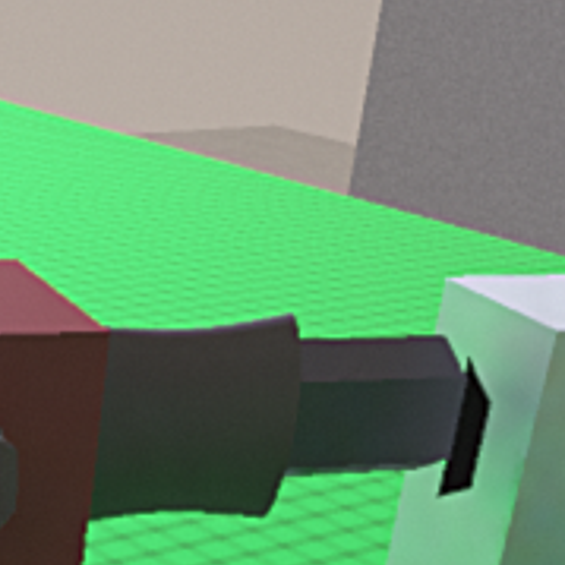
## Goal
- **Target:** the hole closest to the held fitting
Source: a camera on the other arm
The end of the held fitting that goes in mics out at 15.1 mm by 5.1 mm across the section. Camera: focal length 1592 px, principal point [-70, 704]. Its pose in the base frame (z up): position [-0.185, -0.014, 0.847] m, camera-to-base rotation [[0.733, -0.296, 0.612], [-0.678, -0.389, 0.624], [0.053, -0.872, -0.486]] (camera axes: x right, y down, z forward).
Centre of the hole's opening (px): [466, 437]
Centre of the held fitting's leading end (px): [445, 411]
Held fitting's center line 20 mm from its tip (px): [275, 418]
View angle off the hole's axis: 56°
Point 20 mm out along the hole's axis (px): [300, 445]
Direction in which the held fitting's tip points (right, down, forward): [0.96, -0.09, 0.26]
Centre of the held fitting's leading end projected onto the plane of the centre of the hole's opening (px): [477, 409]
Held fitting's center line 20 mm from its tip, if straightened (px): [274, 418]
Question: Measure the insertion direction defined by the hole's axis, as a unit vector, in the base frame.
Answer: [0.89, -0.46, 0.00]
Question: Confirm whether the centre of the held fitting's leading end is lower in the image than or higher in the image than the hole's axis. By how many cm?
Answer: 0.28 cm higher
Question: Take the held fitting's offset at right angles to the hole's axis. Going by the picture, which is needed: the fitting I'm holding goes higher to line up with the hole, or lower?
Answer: lower
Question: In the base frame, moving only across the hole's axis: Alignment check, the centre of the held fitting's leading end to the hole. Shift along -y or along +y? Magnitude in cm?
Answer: 0.07 cm +y
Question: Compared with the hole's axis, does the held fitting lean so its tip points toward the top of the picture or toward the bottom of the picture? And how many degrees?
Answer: 0°
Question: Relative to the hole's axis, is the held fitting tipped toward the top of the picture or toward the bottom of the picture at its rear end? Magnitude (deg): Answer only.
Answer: 0°
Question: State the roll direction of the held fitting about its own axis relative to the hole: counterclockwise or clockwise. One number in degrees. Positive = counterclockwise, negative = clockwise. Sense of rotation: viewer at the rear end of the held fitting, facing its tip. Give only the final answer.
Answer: 0
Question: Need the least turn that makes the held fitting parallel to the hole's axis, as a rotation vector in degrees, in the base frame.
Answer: [0, 0, 0]
